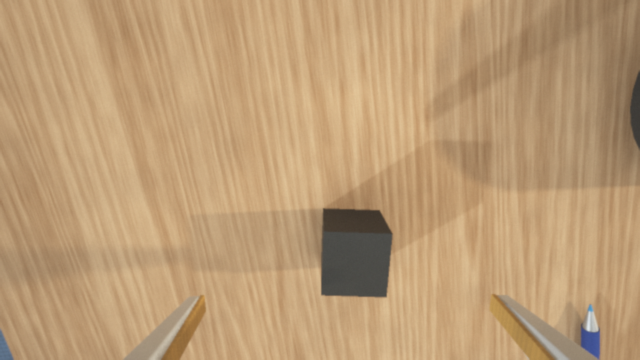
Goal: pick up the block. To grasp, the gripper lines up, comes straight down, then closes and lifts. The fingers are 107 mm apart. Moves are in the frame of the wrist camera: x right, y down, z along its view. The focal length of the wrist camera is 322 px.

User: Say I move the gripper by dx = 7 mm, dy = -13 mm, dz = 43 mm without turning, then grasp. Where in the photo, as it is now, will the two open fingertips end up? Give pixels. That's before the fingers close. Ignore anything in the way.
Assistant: [250, 244] and [459, 244]

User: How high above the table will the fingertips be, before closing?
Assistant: 13 mm

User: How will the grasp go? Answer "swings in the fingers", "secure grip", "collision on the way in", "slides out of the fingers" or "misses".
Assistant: secure grip

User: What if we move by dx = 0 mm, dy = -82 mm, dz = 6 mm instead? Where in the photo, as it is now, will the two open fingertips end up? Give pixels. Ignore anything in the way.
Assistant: [211, 90] and [481, 89]

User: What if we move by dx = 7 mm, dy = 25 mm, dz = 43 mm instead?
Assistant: [249, 318] and [458, 317]

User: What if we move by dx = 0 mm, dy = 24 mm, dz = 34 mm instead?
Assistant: [230, 326] and [452, 325]

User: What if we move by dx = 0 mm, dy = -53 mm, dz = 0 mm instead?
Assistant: [205, 163] and [489, 161]
